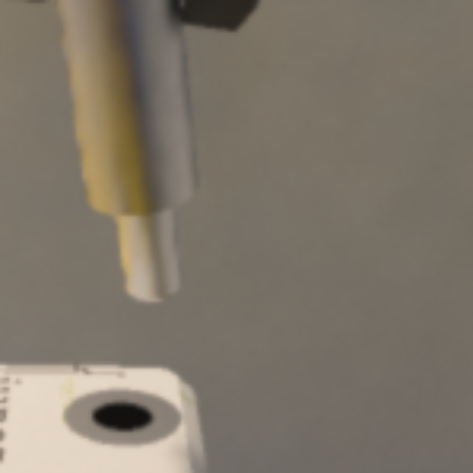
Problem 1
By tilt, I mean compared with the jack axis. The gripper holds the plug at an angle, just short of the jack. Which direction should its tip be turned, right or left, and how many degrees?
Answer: Left, 9 degrees
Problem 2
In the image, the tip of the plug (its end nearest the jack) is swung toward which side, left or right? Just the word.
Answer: right
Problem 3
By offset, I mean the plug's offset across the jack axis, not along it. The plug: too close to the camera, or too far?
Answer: Too far
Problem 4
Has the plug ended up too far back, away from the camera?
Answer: Yes
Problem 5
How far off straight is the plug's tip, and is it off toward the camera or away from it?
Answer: 8°, away from the camera
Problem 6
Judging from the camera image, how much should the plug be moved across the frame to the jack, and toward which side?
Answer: 2.6 mm toward the left
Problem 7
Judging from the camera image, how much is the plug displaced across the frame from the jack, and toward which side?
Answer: 2.6 mm toward the right
